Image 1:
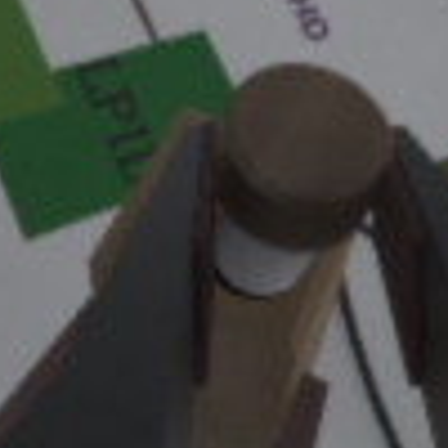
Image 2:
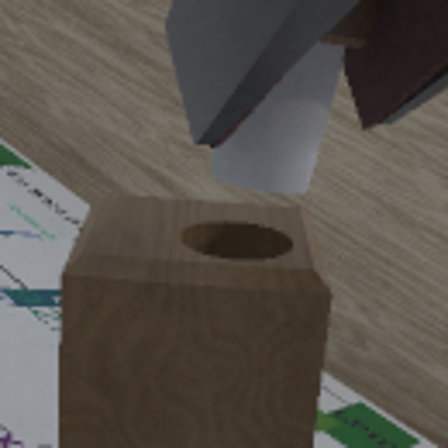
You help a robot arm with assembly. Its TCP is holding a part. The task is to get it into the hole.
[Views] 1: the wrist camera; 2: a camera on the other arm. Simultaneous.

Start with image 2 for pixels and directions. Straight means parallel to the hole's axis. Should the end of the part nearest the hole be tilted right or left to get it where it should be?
right
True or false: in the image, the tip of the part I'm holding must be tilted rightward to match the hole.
True
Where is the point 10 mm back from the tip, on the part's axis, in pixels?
(274, 98)
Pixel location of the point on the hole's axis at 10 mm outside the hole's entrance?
(242, 162)
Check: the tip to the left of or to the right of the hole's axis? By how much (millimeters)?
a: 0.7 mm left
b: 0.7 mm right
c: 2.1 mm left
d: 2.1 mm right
d
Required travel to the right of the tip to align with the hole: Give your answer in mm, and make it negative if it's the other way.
-2.1
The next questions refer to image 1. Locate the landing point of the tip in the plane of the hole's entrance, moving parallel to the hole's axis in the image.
(254, 280)
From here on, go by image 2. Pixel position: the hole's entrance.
(236, 239)
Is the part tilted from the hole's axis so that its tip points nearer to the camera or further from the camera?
Nearer
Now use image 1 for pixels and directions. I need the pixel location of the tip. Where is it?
(259, 251)
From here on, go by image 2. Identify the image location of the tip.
(258, 181)
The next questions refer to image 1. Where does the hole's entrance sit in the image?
(254, 250)
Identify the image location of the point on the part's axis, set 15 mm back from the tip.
(285, 190)
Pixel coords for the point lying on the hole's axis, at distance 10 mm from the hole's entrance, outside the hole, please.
(259, 215)
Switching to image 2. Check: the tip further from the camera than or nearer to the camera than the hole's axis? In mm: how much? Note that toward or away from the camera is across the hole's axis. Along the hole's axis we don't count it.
3.9 mm nearer
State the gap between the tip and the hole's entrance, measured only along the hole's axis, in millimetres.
8.9
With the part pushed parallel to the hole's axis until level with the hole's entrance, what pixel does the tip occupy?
(252, 251)
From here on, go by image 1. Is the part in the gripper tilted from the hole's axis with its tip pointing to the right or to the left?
Left
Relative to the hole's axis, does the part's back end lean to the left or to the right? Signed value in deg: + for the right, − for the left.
7.1
